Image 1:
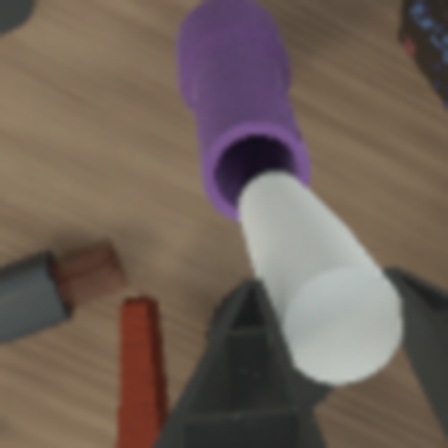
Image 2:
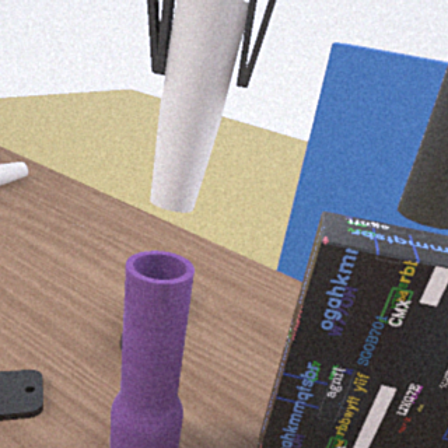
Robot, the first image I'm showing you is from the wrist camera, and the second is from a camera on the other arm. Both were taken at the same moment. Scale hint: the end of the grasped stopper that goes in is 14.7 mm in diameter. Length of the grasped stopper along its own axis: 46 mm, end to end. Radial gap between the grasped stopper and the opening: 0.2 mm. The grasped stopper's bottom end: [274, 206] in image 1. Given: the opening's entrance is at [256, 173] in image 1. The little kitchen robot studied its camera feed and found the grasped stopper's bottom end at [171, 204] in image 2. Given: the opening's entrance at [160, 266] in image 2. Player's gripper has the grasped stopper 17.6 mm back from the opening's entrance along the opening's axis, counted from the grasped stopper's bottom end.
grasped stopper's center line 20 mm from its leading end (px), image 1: [300, 251]
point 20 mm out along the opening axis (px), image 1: [267, 221]
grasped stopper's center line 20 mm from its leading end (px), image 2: [188, 122]
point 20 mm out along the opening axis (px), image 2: [166, 196]
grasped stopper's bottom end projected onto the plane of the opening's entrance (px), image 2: [166, 264]
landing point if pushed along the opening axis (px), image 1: [264, 165]

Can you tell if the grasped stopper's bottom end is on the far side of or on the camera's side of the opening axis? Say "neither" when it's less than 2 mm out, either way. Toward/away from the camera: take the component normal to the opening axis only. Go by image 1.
neither

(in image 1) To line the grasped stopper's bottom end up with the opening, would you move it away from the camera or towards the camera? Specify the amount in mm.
1.2 mm away

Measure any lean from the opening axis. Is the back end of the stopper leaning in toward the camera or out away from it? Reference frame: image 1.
toward

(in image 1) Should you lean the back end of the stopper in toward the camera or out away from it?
away

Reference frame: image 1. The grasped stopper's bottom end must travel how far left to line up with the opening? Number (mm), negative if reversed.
1.6

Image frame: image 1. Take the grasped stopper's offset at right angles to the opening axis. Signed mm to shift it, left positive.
1.6 mm
